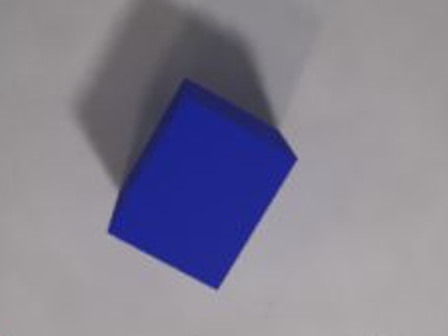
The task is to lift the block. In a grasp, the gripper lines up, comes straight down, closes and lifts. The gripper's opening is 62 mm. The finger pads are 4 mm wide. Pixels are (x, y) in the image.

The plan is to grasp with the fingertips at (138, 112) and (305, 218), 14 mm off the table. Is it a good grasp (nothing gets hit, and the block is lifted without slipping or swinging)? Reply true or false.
true
